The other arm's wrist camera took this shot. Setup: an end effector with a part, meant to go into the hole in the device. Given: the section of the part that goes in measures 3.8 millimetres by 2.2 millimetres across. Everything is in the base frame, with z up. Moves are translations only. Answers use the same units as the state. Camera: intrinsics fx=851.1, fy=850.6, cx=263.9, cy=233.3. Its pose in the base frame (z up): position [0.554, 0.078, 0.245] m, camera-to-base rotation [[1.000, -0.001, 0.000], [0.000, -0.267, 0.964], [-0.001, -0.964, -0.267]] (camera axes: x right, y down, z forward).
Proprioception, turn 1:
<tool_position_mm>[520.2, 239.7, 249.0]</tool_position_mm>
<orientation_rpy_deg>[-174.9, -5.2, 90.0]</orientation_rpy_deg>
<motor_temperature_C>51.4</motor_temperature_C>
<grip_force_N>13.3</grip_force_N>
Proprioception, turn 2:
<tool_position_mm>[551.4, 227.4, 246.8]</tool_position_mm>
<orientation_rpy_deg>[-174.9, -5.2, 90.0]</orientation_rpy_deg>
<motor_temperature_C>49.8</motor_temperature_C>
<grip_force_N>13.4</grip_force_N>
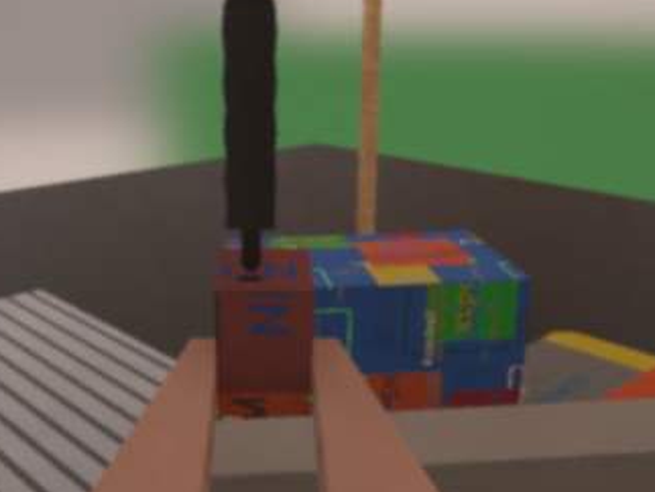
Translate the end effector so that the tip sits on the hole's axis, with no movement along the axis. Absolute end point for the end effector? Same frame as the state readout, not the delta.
[551.3, 227.5, 246.8]
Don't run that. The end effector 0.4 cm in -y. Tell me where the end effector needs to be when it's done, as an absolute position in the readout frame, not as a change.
[551.4, 223.4, 246.8]
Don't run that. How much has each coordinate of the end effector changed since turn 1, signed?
[31.2, -12.3, -2.2]
